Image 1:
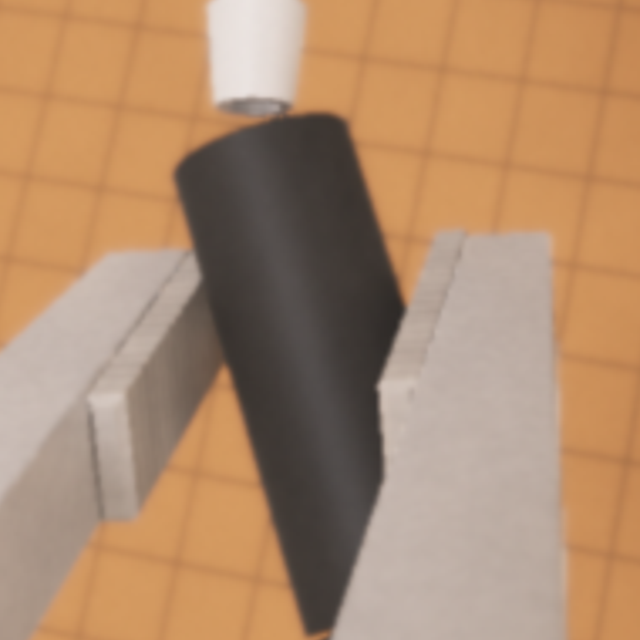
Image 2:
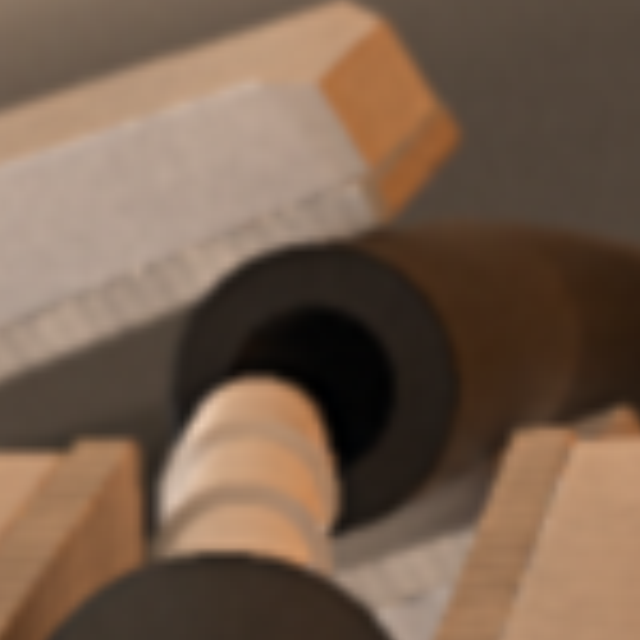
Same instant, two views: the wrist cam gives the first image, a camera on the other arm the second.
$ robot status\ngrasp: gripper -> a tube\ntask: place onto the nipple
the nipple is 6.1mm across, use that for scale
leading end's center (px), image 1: [259, 144]
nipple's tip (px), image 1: [254, 107]
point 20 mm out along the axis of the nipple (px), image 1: [241, 442]
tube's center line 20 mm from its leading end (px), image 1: [354, 457]
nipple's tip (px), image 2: [256, 441]
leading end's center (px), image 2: [312, 390]
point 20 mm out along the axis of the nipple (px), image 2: [276, 287]
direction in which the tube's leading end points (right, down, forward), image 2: [-0.03, -0.08, -1.00]
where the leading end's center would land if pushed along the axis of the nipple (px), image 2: [310, 405]
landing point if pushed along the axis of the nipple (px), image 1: [260, 117]

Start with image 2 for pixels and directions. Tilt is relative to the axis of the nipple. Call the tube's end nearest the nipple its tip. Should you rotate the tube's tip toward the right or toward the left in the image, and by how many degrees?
Toward the right, 13°

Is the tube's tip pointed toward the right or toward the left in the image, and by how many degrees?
Toward the left, 13°

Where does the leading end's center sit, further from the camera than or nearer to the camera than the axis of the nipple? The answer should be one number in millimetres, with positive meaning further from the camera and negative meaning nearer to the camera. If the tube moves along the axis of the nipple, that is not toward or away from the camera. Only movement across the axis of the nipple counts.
-2

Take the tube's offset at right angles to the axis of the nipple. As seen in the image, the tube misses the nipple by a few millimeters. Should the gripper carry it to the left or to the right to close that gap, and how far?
To the left, 2 mm

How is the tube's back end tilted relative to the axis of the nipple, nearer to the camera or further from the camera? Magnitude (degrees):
further, 13 deg

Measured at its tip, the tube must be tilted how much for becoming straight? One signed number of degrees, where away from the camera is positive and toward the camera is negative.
+13°
